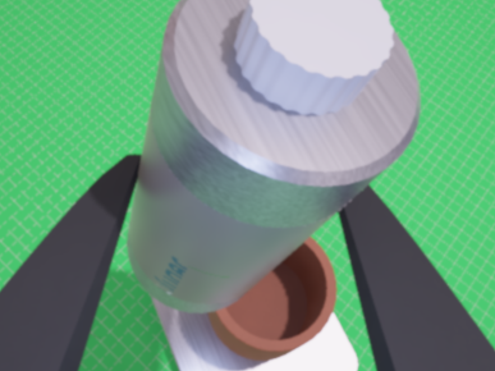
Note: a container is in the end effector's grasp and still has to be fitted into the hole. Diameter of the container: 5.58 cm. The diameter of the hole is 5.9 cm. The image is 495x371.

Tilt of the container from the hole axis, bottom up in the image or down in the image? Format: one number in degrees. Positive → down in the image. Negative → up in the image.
2
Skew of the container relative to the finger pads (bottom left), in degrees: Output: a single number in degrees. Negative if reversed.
13
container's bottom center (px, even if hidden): (196, 243)
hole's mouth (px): (273, 282)
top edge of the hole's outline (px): (271, 230)
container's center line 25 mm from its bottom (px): (208, 221)
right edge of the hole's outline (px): (326, 283)
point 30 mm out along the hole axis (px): (281, 269)
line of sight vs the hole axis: 15°
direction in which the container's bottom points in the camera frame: [-0.22, 0.47, 0.85]
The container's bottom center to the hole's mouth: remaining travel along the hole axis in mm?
Unclear when looking along the axis: probably 64 to 93 mm. A side view would help.
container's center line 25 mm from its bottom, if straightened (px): (196, 223)
